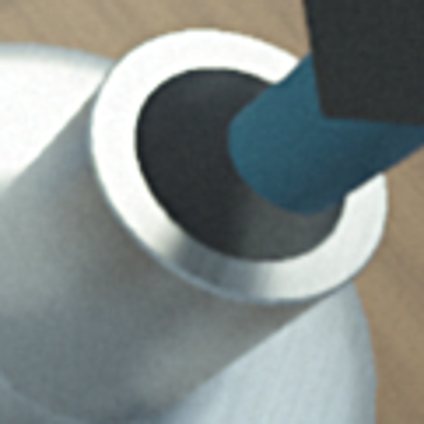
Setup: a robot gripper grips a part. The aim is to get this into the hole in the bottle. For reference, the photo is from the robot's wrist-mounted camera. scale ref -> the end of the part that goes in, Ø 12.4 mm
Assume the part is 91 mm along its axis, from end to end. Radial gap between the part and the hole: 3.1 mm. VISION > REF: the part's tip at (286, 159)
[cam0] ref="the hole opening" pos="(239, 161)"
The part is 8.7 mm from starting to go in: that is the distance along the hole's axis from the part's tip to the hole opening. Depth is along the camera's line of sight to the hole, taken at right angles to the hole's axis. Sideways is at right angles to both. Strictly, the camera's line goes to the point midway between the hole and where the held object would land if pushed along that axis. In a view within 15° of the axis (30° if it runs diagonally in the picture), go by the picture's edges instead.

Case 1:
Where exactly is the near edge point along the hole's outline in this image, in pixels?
(170, 221)

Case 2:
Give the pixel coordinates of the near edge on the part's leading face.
(252, 189)

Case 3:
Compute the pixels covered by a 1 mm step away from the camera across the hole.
9.7

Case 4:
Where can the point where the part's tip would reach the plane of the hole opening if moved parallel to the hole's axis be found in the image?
(236, 201)

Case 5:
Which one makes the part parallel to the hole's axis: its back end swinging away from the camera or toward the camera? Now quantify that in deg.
Toward, 8°

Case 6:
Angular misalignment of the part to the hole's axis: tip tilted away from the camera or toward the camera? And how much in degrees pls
Toward, 8°

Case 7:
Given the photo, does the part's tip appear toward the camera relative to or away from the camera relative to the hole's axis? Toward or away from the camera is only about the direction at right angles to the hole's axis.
Toward

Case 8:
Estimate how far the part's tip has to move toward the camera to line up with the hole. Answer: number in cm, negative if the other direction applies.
-0.3
